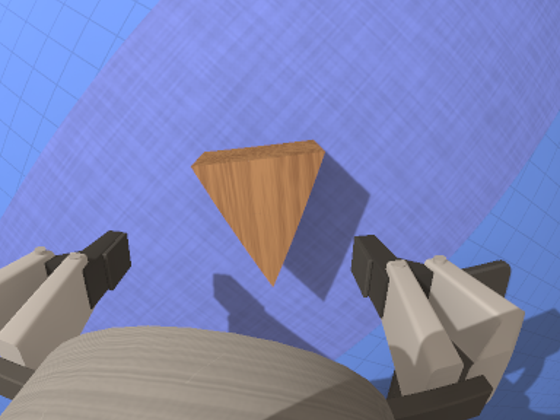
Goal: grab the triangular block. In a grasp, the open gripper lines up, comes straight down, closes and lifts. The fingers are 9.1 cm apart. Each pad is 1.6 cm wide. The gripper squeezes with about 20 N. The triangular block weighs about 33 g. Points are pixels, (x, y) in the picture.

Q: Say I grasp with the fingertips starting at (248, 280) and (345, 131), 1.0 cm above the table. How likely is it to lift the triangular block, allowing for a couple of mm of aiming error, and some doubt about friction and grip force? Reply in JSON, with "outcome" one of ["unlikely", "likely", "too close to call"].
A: {"outcome": "too close to call"}
